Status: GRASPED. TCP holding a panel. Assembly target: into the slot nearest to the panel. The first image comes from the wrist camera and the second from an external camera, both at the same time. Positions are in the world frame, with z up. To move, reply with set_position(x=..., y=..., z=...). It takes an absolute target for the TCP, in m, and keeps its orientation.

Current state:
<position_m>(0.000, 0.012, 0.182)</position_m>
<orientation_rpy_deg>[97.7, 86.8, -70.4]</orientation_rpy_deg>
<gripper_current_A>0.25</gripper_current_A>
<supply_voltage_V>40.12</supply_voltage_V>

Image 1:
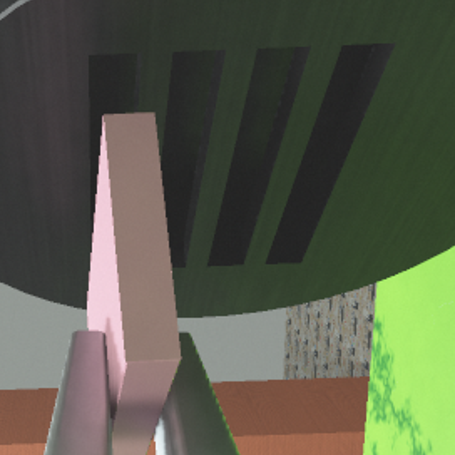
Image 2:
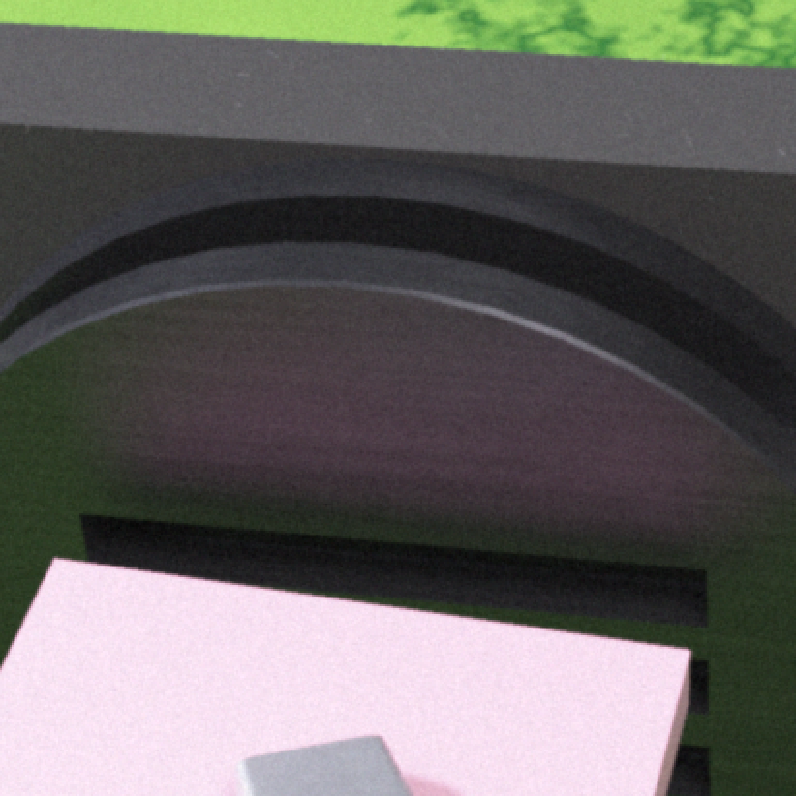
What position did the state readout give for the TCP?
(0.000, 0.012, 0.182)
